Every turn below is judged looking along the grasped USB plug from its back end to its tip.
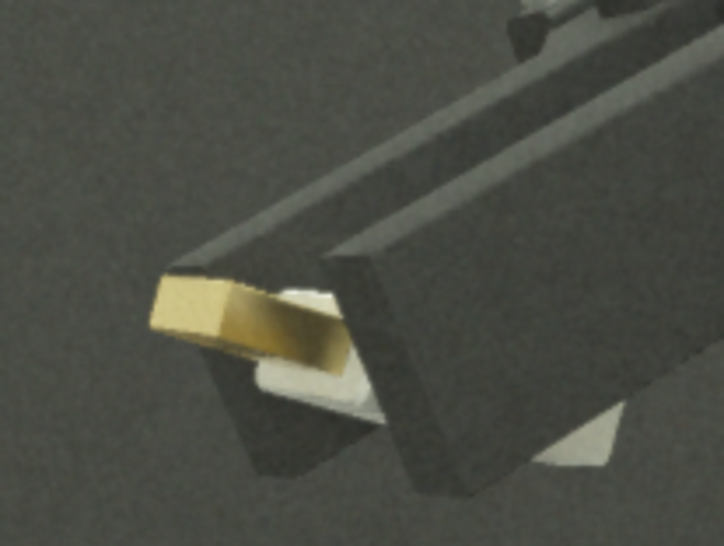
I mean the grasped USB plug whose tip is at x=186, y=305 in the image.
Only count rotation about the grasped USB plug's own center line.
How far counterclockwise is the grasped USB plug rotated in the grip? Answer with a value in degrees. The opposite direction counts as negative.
+3.9
